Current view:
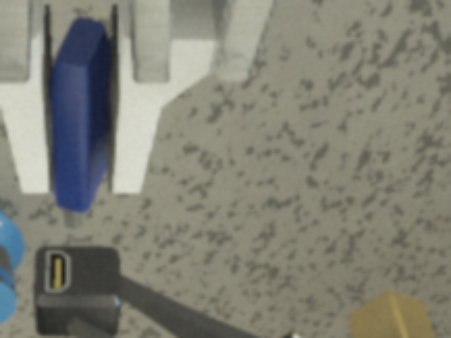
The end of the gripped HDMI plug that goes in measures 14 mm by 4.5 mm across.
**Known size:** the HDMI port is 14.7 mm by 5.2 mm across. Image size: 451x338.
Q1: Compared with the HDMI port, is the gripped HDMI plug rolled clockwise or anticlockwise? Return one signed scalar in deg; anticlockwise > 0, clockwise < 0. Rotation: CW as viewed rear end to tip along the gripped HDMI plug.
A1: -20

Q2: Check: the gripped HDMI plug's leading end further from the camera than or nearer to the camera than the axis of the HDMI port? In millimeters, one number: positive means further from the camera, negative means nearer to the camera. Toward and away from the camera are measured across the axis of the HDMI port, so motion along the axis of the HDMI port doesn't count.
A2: 4.6

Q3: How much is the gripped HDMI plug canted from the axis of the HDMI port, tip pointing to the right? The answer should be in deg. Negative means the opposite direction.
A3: 1

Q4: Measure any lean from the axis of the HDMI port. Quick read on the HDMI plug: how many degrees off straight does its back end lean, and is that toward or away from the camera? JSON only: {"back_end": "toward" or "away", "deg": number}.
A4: {"back_end": "toward", "deg": 11}

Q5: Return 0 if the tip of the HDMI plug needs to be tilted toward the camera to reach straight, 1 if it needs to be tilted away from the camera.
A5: 0

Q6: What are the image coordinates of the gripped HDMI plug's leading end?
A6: [81, 209]

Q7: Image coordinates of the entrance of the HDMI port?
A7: [58, 271]

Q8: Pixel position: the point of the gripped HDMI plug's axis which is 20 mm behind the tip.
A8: [81, 152]

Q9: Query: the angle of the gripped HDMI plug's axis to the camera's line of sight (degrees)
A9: 40

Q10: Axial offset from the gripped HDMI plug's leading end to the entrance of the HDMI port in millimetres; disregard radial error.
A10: 17.9 mm

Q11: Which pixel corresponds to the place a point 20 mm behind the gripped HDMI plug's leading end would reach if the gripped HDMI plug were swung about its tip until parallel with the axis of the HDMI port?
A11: [82, 140]

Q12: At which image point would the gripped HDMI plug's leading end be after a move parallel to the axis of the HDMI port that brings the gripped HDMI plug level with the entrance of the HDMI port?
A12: [80, 259]
